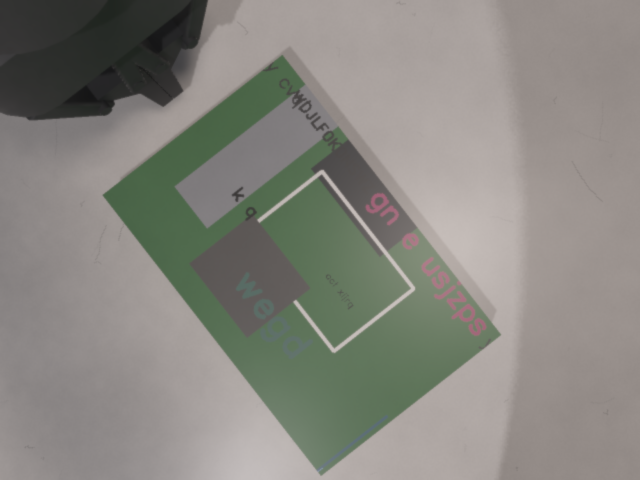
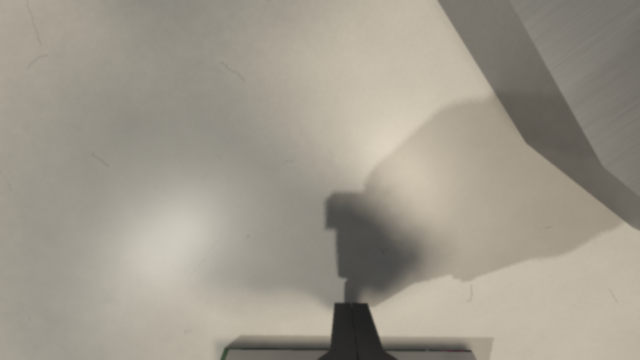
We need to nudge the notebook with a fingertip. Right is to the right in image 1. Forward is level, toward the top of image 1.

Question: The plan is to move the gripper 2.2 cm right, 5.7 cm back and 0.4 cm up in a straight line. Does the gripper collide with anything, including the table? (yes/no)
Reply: yes
